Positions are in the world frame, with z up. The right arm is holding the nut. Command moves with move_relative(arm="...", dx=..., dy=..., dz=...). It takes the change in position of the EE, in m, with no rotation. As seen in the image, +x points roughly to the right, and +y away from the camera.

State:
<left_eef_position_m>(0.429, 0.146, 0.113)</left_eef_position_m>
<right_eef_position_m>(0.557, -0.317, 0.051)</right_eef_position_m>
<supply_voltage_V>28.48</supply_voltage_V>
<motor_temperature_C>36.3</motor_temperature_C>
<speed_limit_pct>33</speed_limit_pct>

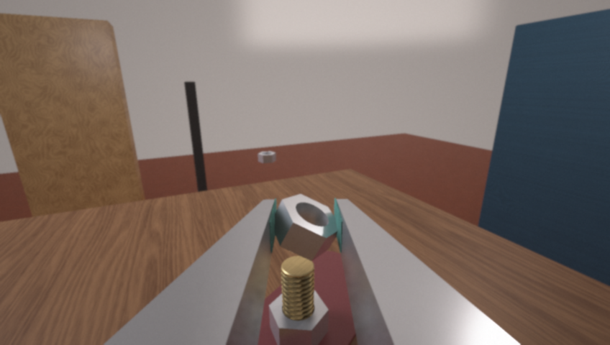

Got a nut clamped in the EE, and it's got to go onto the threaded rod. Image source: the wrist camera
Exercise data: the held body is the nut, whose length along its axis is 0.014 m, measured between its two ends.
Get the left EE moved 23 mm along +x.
move_relative(arm="left", dx=0.023, dy=0.000, dz=0.000)
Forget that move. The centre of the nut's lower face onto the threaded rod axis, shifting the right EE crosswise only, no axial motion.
move_relative(arm="right", dx=-0.001, dy=-0.002, dz=0.000)
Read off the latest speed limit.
33%
